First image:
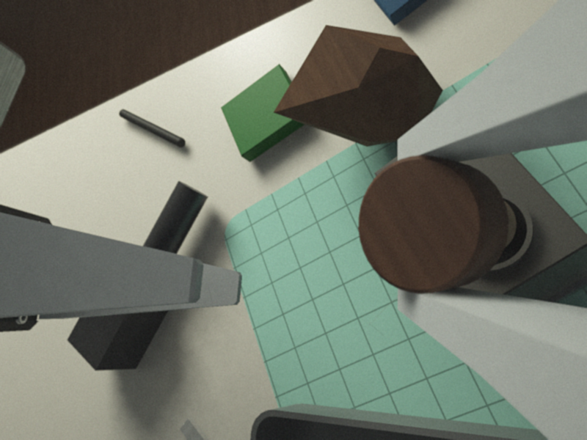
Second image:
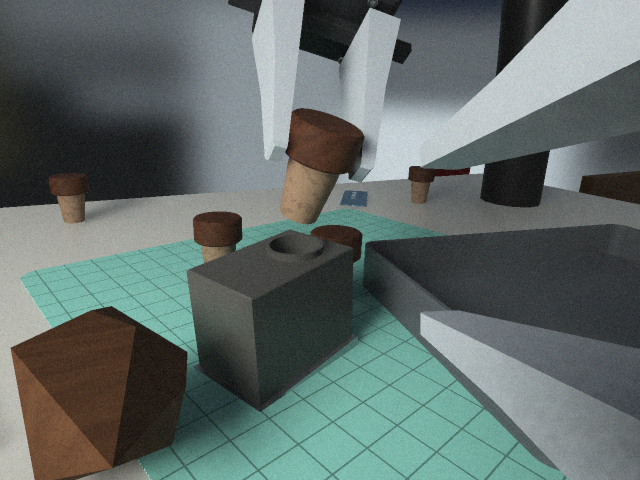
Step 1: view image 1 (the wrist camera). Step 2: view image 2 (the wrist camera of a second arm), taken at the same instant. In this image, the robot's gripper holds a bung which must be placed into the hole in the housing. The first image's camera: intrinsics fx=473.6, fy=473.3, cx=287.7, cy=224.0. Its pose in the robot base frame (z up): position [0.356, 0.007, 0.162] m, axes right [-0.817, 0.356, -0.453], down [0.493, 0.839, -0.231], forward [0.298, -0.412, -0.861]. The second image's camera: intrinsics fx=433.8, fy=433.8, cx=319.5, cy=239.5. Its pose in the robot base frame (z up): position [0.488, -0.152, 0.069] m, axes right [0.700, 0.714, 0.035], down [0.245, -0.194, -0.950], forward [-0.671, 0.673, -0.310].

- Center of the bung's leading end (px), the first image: [484, 224]
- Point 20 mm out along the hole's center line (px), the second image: [293, 200]
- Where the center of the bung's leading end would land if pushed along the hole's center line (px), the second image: [299, 242]
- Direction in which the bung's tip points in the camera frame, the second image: [-0.31, 0.83, 0.47]
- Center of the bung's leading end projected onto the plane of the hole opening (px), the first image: [490, 237]
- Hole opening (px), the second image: [294, 243]
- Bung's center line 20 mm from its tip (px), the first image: [455, 224]
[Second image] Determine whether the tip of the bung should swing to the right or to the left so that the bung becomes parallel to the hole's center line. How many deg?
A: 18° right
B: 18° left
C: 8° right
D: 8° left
A
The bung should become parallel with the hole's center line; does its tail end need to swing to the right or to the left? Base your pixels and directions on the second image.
Left
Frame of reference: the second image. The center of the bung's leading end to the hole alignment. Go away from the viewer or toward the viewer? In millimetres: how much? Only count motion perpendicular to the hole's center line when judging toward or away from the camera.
1.8 mm toward
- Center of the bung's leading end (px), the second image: [298, 213]
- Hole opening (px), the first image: [486, 229]
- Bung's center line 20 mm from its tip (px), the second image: [312, 172]
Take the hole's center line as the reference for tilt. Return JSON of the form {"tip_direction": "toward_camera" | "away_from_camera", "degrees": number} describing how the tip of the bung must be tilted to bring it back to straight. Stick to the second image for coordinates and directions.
{"tip_direction": "toward_camera", "degrees": 9}
